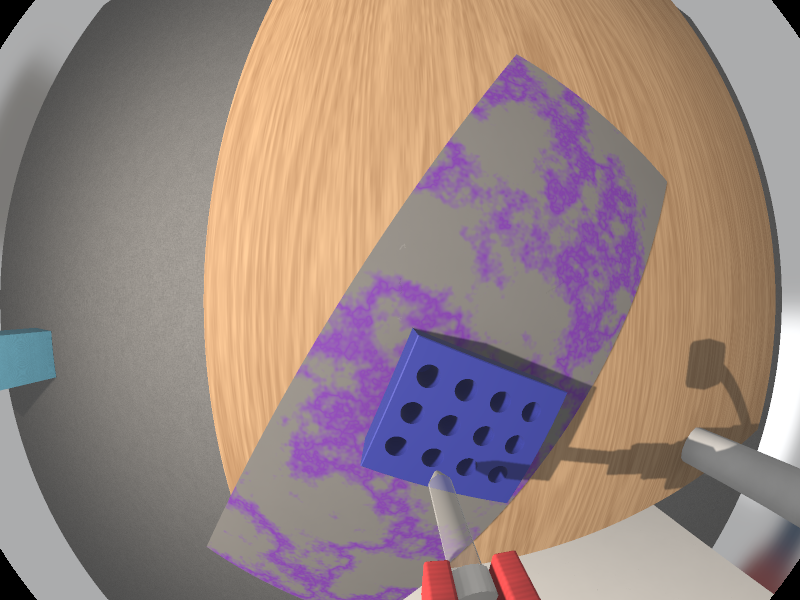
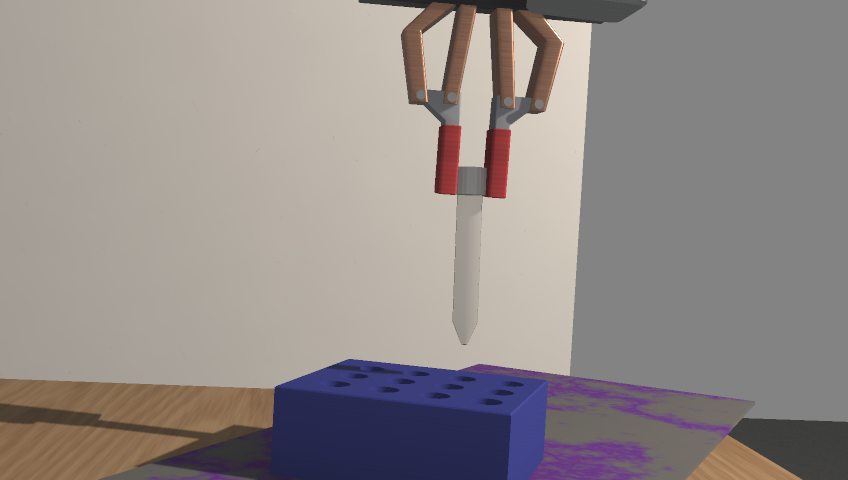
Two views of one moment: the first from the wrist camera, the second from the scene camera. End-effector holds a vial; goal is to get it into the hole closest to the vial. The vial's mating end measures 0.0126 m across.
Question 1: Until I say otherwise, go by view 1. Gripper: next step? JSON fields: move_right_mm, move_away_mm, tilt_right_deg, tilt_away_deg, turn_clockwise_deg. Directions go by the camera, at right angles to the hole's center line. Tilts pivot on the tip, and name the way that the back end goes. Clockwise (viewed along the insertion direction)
{"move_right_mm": 0.1, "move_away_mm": -0.1, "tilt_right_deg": 0, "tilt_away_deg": -2, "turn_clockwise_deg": 0}
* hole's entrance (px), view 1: (432, 457)
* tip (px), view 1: (436, 472)
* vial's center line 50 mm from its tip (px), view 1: (454, 533)
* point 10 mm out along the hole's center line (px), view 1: (435, 466)
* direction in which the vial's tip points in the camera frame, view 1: [-0.06, -0.03, 1.00]
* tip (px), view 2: (464, 344)
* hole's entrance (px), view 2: (462, 378)
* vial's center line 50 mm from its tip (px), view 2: (467, 244)
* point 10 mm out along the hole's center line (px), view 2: (463, 358)
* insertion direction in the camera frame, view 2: [-0.06, 1.00, 0.04]
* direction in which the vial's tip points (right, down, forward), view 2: [-0.04, 1.00, 0.01]
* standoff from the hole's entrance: 17.2 mm
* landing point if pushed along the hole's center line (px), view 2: (462, 378)
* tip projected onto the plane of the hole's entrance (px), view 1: (432, 458)
